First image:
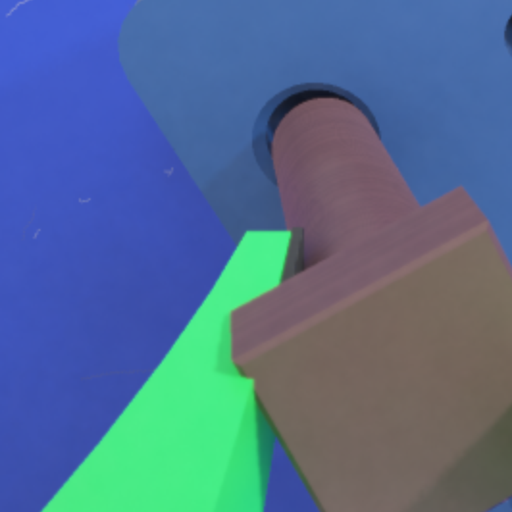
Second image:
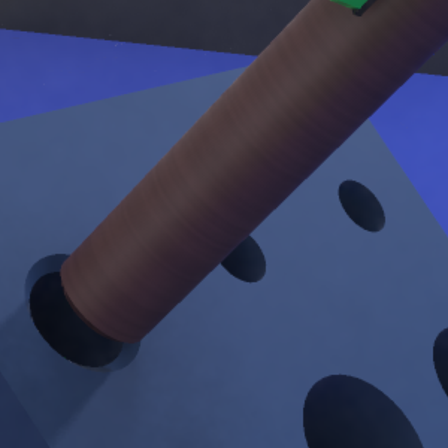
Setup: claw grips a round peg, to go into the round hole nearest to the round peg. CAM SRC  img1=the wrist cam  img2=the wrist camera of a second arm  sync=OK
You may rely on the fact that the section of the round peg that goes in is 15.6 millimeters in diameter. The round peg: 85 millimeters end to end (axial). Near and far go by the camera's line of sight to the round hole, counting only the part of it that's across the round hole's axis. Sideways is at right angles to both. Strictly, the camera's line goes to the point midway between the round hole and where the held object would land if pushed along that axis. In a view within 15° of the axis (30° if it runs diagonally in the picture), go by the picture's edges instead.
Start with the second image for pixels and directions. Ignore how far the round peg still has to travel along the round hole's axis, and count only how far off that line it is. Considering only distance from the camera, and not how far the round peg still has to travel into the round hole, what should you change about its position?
Move it closer to the camera
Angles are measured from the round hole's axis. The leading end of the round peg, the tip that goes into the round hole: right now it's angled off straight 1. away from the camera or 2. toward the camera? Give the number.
2
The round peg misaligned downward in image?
Yes
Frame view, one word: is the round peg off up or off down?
down
